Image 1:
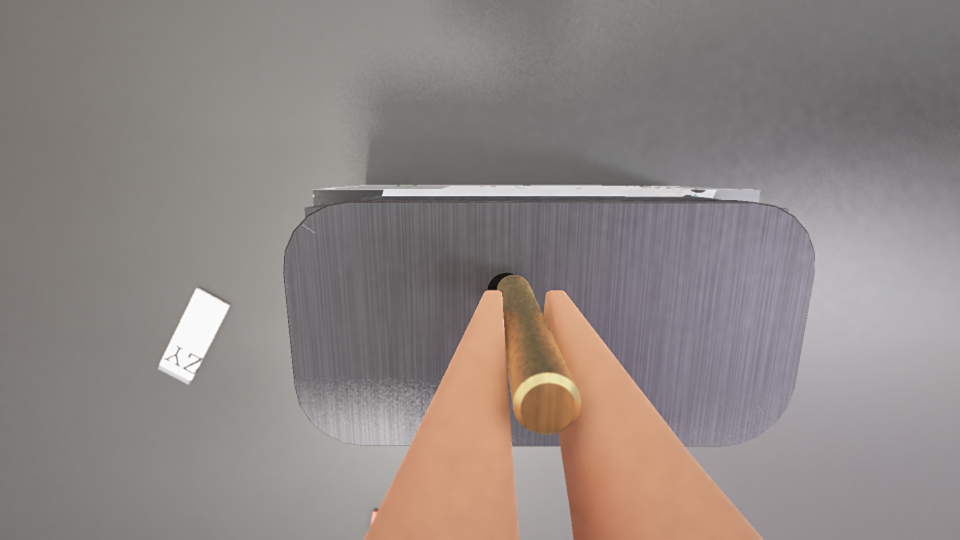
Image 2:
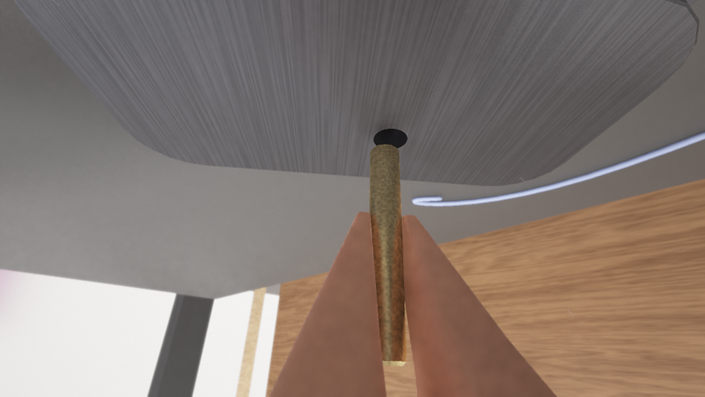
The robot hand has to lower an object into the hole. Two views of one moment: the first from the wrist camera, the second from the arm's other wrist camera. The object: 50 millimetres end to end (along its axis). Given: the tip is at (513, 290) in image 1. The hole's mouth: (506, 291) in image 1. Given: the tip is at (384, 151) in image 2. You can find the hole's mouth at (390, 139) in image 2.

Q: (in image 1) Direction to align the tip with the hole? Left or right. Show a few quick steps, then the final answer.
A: Tip at (513, 290), hole at (506, 291)
Gap along the axis ≈ 3.1 mm
Pushed straight in, it lands at (512, 287)
Its miss has a component of 6.9 px right
Scale that way ≈ 4.27 px/mm
Offset = 6.9 / 4.27 = 1.6 mm
Answer: left

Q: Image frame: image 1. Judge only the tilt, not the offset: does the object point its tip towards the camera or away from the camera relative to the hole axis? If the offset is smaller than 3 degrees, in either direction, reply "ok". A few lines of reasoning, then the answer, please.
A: Tip at (513, 290)
50 mm back along its center line: (547, 406)
If it were straight, that would be at (547, 406)
The difference has a component of 0.0 px away from the camera
At about 8.06 px/mm, that's 0.0 / 8.06 = 0.0 mm
Its back end leans asin(0.0 / 50) = 0° that way
Answer: ok

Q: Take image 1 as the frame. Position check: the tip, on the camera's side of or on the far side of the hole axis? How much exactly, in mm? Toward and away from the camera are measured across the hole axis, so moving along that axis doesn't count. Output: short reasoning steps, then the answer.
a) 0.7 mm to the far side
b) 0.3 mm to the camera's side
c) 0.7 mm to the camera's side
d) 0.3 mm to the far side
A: Image 1: tip at (513, 290), hole at (506, 291)
Image 2: tip at (384, 151), hole at (390, 139)
Let g be the gap along the axis, d the offset away from image 1's camera, and s the offset to the right in image 1
s ≈ 1.6 mm
In image 1 it looks 0.1 mm out along the axis: 0.27 g + 0.96 d - 0.03 s = 0.1
In image 2 it looks 2.9 mm out along the axis: 0.79 g - 0.61 d + 0.04 s = 2.9
Solving: g = 3.0 mm, d = -0.7 mm
Answer: c
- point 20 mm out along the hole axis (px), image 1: (512, 319)
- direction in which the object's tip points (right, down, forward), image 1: [0.00, -0.21, 0.98]
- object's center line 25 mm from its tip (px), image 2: (385, 240)
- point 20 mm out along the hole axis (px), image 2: (391, 207)
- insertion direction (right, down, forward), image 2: [0.04, -0.89, 0.45]
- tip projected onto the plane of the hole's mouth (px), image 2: (384, 141)

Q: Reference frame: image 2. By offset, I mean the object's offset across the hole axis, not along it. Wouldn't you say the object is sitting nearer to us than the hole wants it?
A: No
